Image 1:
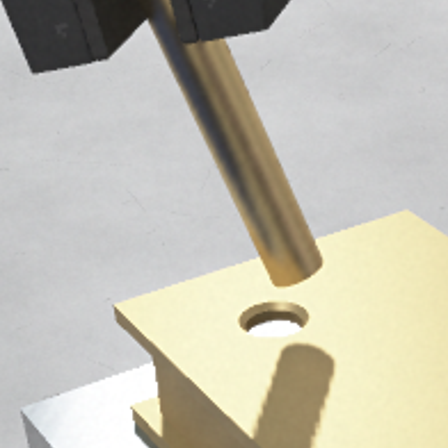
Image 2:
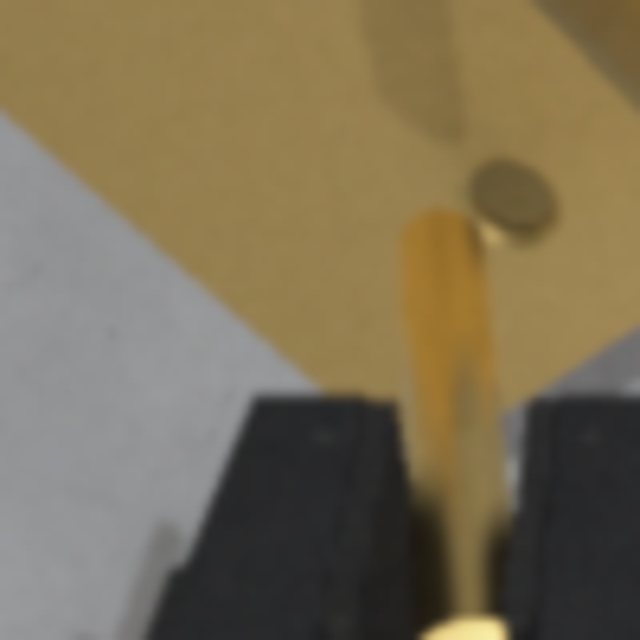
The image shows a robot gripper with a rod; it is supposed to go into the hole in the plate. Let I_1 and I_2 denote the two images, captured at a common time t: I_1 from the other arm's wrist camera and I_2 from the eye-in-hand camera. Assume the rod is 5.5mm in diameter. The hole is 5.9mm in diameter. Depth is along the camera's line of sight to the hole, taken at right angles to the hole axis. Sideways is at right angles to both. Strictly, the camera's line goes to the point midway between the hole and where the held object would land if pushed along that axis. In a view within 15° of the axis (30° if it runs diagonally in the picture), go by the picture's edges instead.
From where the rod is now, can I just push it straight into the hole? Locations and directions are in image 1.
No. Tilt the rod's back end 20 degrees to the right and 4 degrees nearer to the camera, pivoting on its leading end. Shift the rod 2.7 mm to the left and 0.6 mm further from the camera. Then push it straight in.
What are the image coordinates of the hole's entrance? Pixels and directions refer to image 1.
(273, 318)
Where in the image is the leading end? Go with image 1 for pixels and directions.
(297, 271)
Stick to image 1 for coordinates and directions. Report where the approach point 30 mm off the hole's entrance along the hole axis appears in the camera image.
(247, 4)
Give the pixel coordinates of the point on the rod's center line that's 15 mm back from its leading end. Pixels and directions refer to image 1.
(231, 128)
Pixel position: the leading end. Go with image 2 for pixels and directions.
(441, 245)
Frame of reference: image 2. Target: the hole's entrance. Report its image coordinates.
(507, 203)
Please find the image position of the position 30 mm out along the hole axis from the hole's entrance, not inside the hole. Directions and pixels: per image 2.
(348, 510)
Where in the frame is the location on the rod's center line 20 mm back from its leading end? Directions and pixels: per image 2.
(456, 443)
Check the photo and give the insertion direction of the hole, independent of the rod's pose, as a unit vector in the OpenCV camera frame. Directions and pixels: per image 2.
[0.20, -0.64, 0.74]
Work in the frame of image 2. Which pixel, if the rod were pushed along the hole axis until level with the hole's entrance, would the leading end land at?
(466, 200)
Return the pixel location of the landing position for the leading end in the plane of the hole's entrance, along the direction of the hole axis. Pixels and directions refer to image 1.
(301, 319)
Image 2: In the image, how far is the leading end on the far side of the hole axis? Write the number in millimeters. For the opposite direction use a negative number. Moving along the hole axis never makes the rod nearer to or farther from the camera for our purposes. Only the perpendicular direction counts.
1.4
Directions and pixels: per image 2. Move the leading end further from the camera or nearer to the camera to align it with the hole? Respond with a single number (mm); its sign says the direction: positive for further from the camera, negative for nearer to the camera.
-1.4
